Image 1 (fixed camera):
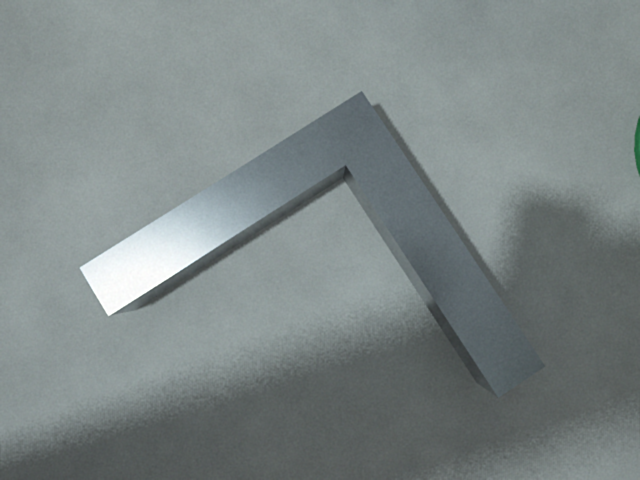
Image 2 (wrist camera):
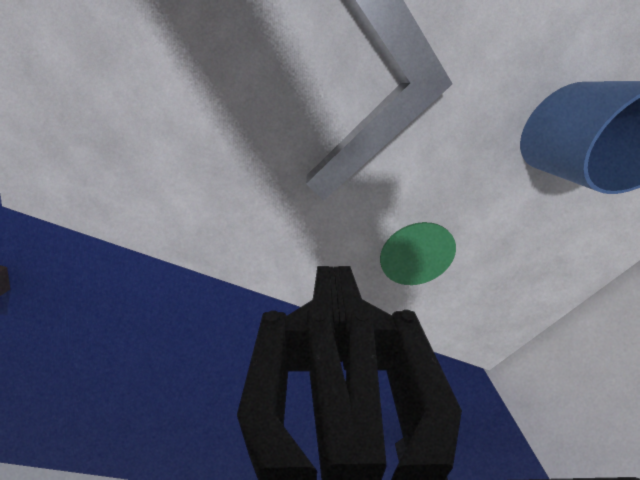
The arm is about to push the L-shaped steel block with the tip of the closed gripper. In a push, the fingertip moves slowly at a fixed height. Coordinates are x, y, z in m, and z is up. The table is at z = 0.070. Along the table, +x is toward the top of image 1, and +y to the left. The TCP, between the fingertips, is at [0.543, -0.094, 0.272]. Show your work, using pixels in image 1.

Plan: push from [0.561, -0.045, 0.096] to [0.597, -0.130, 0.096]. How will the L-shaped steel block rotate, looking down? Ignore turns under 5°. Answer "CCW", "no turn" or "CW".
Center of mass: [329, 232]
Path: [375, 316] to [551, 241]
Looking along the push, its line passes 0.046 m right of the center of mass.
Pushing on the right turns it counterclockwise.
Answer: CCW
